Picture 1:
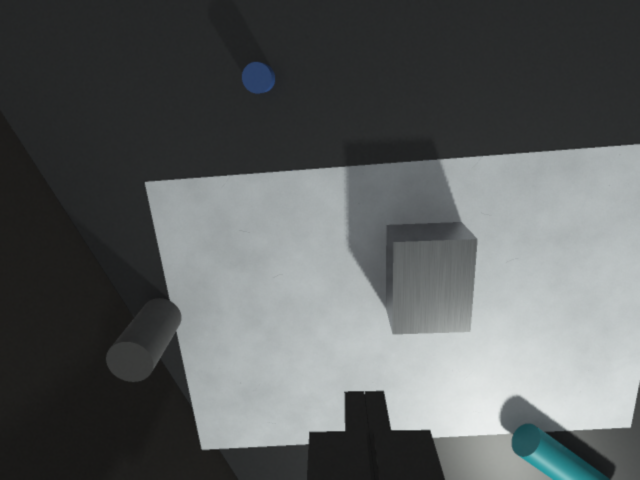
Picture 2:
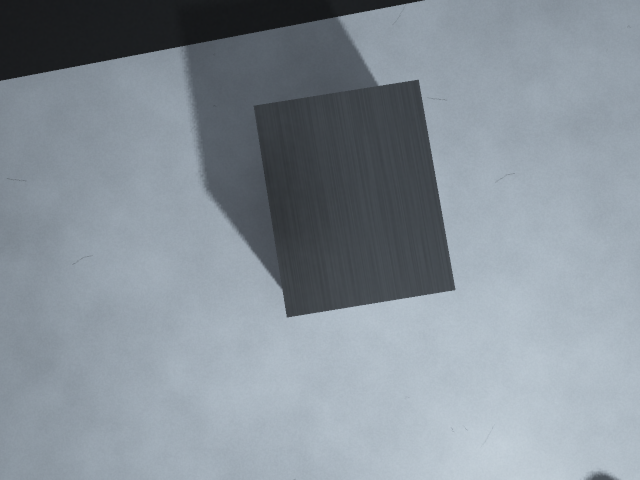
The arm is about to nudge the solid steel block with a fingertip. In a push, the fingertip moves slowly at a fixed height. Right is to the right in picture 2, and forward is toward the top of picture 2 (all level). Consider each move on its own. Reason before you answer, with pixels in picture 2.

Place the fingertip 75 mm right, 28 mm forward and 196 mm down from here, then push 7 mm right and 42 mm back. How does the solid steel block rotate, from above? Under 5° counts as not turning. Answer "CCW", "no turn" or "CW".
Center of mass: (349, 204)
Path: (356, 47) to (373, 151)
Looking along the push, its line passes 13 mm left of the center of mass.
Pushing on the left turns it clockwise.
Answer: CW

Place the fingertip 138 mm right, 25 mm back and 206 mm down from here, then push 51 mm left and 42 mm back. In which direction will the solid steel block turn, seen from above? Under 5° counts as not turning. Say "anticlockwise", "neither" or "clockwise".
Center of mass: (349, 204)
Path: (505, 184) to (385, 284)
Looking along the push, its line passes 35 mm left of the center of mass.
Pushing on the left turns it clockwise.
Answer: clockwise

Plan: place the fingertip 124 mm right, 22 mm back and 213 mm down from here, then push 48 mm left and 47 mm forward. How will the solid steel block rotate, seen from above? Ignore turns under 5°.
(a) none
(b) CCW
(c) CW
Center of mass: (349, 204)
Path: (467, 178) to (357, 72)
Looking along the push, its line passes 46 mm right of the center of mass.
Pushing on the right turns it counterclockwise.
Answer: b

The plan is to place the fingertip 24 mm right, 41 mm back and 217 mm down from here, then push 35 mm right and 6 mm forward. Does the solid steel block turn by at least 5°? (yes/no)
Center of mass: (349, 204)
Path: (239, 224) to (319, 211)
Looking along the push, its line passes 1 mm left of the center of mass.
That leaves almost no lever to turn it.
Answer: no

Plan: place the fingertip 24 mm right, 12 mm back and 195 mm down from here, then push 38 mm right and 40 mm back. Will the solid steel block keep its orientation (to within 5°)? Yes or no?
Center of mass: (349, 204)
Path: (229, 144) to (325, 247)
Looking along the push, its line passes 19 mm right of the center of mass.
Pushing on the right turns it counterclockwise.
Answer: No
